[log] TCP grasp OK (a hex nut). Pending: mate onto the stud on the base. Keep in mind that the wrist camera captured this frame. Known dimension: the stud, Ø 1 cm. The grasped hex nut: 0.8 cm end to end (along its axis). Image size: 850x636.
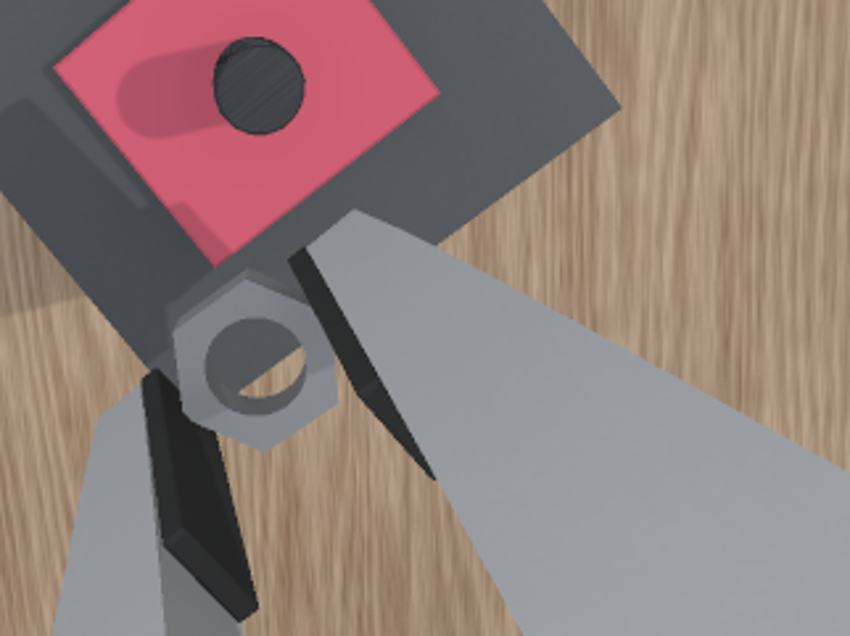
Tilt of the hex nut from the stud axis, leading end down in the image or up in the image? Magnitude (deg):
down, 3°
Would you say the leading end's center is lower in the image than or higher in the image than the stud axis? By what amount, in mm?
lower, 27.4 mm
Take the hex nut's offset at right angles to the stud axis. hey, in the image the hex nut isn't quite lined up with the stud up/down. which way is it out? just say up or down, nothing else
down
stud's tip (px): (260, 90)
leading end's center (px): (257, 351)
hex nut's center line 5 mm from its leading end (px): (256, 360)
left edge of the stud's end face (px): (215, 89)
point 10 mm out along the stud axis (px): (264, 97)
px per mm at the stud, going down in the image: 9.4
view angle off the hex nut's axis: 12°
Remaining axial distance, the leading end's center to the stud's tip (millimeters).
Can't tell exactly from nearly end-on: probably 3 to 20 mm. A look from the side would settle it.
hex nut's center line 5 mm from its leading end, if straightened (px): (259, 362)
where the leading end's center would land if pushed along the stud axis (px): (254, 336)
